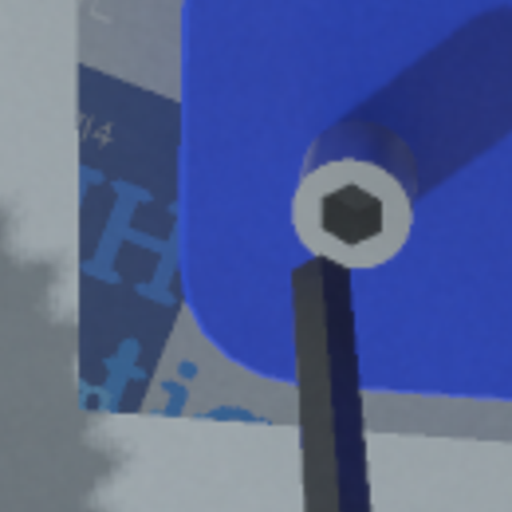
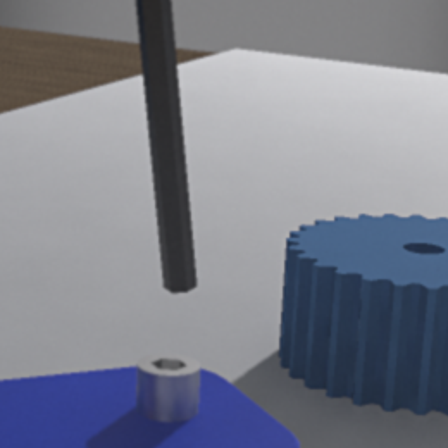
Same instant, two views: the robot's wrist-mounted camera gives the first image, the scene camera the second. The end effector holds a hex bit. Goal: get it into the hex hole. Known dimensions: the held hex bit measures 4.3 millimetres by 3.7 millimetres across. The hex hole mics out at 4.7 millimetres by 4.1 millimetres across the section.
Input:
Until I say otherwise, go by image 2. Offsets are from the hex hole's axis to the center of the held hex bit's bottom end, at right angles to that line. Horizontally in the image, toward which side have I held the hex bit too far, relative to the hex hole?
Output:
The right.
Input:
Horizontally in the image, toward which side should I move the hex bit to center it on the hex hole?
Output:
The left.
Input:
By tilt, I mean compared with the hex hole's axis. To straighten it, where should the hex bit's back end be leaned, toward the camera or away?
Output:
It should be leaned away from the camera.
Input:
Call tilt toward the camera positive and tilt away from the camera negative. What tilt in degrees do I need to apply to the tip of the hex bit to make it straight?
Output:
+3.0°
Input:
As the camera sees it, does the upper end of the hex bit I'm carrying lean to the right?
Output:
No
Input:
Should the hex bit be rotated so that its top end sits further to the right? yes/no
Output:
yes
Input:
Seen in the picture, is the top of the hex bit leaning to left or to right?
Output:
left
